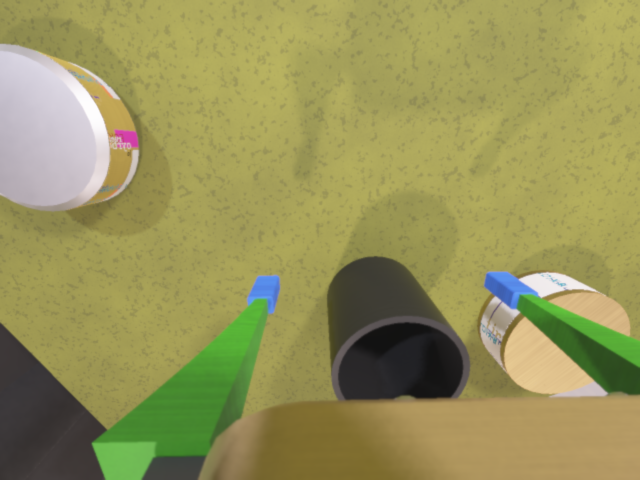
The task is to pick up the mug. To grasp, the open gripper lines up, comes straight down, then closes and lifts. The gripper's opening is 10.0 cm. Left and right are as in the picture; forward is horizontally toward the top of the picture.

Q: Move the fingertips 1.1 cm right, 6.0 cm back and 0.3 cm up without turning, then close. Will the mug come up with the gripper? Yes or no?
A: Yes
